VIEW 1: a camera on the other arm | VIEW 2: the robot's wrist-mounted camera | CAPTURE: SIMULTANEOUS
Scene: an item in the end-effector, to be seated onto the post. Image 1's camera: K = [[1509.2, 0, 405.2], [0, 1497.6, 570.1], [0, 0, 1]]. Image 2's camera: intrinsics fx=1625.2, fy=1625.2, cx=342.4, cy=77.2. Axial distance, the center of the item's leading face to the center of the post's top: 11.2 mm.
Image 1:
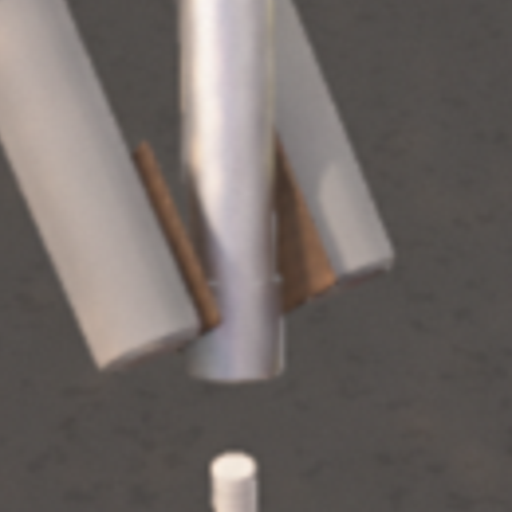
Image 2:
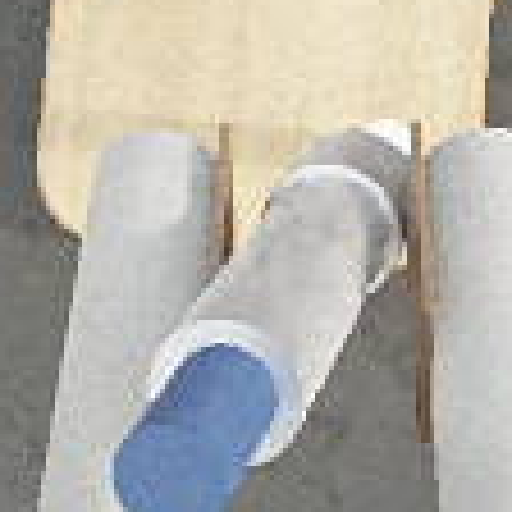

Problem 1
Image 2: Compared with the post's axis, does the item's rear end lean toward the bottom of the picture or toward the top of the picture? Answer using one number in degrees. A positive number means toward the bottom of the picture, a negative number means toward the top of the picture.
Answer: 17.7
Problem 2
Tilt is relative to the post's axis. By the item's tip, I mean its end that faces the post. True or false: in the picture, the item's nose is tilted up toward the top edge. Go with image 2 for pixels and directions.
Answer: True
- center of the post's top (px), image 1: (233, 466)
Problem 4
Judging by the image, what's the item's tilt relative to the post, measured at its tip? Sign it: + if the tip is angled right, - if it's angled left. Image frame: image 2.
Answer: 12.6°
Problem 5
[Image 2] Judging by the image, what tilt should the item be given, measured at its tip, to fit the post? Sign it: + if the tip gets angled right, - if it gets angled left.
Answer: -12.6°
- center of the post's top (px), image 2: (388, 145)
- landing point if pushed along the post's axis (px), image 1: (236, 439)
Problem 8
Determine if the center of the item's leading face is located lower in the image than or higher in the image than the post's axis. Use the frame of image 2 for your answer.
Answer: lower
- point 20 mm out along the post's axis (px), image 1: (226, 340)
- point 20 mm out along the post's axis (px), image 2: (397, 138)
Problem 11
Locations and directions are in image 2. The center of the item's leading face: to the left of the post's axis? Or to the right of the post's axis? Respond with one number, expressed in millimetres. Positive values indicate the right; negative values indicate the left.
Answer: -3.6
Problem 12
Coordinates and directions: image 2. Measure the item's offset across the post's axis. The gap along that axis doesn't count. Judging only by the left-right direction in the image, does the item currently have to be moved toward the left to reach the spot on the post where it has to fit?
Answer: No
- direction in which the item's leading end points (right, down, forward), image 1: [-0.02, 0.94, 0.33]
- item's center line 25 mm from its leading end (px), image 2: (297, 282)
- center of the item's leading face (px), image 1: (232, 371)
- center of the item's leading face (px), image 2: (356, 192)
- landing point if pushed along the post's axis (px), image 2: (354, 192)
